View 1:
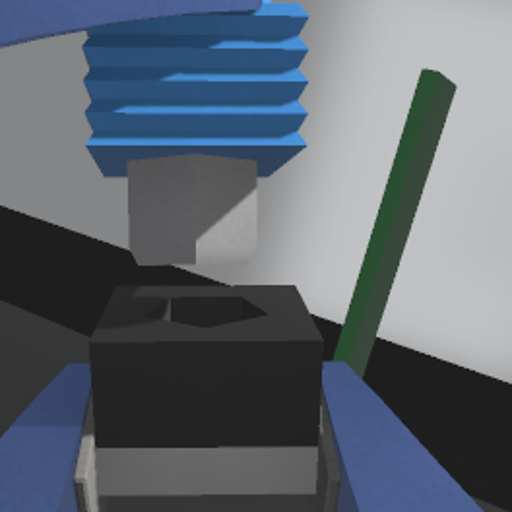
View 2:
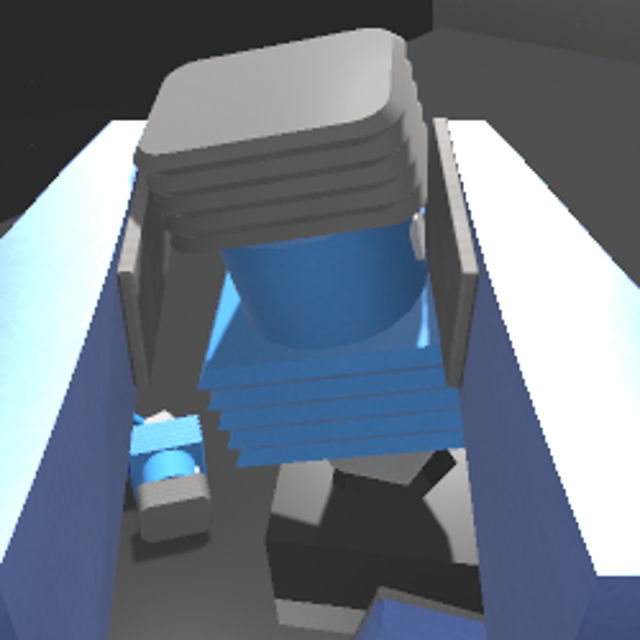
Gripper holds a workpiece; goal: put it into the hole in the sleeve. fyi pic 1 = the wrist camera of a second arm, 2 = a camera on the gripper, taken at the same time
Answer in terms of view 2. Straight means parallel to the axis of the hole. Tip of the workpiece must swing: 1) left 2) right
1
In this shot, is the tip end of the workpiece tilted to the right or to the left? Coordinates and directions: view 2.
It's tilted to the right.
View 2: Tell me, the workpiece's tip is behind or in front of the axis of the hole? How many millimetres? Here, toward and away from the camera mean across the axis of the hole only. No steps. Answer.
in front, 2 mm
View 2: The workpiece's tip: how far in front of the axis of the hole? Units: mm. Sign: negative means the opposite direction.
2
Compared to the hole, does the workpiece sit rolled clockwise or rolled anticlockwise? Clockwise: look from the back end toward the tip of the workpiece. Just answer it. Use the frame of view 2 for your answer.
anticlockwise
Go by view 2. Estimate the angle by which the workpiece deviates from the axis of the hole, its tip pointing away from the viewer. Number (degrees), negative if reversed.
-1
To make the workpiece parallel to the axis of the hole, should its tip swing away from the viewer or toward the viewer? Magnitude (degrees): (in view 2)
away, 1°
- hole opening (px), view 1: [206, 309]
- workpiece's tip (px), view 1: [192, 264]
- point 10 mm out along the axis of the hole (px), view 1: [205, 246]
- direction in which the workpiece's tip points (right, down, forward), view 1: [0.01, 0.99, 0.16]
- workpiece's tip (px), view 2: [390, 437]
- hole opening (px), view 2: [390, 456]
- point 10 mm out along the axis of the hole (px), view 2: [388, 414]
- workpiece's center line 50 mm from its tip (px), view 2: [299, 177]
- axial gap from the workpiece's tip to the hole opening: 7 mm
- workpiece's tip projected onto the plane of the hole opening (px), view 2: [391, 467]
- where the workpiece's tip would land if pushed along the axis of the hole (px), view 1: [193, 310]
